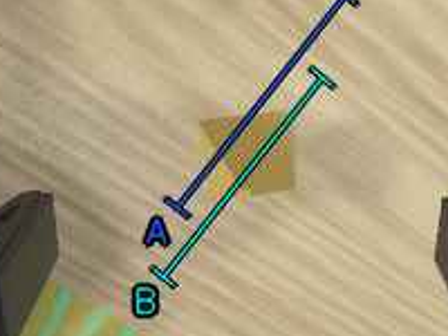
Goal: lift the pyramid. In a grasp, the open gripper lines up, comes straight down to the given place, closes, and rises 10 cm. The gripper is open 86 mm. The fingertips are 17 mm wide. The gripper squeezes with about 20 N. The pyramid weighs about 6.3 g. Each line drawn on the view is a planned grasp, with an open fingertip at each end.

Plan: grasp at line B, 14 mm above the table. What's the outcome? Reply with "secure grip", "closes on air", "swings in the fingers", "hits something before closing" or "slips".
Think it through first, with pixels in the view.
Open fingertips: (163, 277) and (322, 77)
Way in: clear.
The fingers overlap it by 8 mm from their tips.
They meet a corner or a slope.
That's too steep for friction to hold.
Answer: slips
